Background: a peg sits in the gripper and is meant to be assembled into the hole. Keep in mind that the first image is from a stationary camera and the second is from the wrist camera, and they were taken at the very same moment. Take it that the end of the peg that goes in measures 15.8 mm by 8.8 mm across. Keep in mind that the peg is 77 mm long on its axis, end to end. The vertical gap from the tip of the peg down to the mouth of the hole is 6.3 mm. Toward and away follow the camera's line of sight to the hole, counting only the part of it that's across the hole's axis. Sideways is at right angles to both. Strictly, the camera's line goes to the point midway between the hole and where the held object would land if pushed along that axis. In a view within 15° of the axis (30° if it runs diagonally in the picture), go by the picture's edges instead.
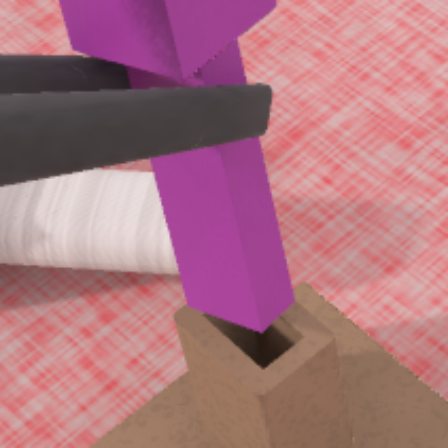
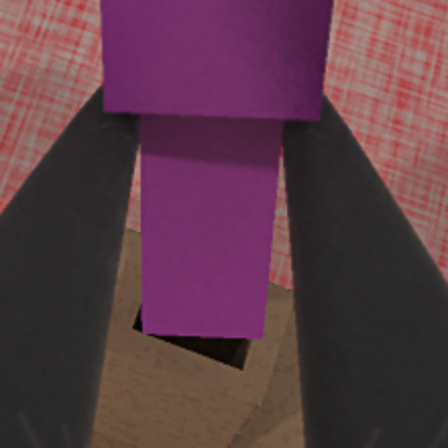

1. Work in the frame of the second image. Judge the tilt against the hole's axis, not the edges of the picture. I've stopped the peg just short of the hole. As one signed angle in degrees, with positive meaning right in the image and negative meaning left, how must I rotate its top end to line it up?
14°
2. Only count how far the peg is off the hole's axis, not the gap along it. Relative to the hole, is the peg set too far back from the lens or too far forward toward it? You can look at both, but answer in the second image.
Too far forward toward the lens, 1.2 mm.
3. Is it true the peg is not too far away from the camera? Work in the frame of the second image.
Yes
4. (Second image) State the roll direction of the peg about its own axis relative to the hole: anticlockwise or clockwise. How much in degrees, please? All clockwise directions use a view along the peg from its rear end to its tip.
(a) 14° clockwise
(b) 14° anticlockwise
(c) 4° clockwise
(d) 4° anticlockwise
b
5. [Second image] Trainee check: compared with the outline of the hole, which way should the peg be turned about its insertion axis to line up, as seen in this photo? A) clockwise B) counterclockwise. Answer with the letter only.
A
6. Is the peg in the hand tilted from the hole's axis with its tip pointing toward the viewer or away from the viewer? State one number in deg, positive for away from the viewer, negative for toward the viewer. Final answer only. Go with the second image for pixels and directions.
-5
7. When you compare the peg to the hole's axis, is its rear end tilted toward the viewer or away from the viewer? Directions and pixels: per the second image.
Away
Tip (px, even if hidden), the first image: (242, 307)
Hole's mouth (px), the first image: (253, 325)
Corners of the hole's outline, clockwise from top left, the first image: (202, 315), (243, 283), (304, 336), (263, 369)
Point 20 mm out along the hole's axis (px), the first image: (236, 251)
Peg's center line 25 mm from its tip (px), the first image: (212, 184)
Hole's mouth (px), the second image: (197, 320)
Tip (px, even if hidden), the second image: (203, 311)
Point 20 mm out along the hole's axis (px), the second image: (228, 262)
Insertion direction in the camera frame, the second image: [-0.19, 0.51, 0.84]
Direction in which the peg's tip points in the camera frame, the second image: [-0.01, 0.66, 0.75]
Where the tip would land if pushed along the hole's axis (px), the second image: (194, 328)
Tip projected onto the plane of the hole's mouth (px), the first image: (247, 330)
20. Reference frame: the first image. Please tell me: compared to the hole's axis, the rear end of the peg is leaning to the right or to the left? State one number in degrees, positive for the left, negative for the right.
0
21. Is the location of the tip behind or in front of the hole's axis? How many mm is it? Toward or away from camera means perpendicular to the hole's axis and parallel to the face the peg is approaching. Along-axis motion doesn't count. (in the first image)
0.6 mm in front
